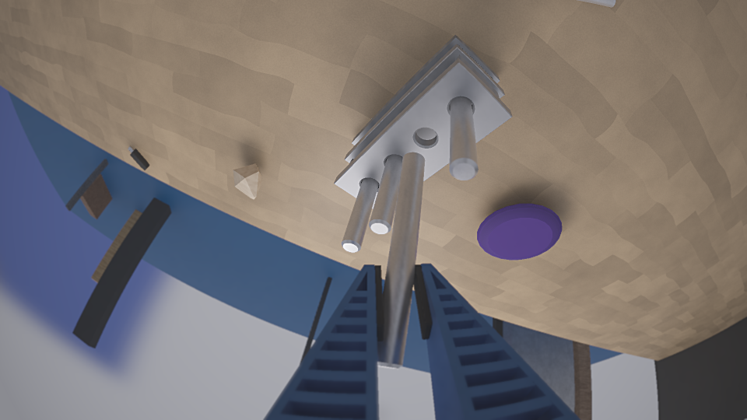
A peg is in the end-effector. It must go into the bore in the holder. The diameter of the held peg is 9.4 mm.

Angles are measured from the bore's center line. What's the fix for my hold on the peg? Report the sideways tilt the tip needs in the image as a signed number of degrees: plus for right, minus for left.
3°
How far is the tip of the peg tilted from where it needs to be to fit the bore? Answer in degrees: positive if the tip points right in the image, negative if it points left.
-3°
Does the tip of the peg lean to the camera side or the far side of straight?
It leans to the camera side, by 9°.
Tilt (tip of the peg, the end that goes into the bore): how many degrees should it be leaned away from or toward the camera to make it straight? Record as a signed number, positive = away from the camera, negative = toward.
9°
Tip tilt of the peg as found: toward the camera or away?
As found, the tip is tilted 9° toward the camera.
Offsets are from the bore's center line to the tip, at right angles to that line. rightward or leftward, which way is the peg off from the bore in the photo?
leftward
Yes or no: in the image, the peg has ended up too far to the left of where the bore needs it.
Yes
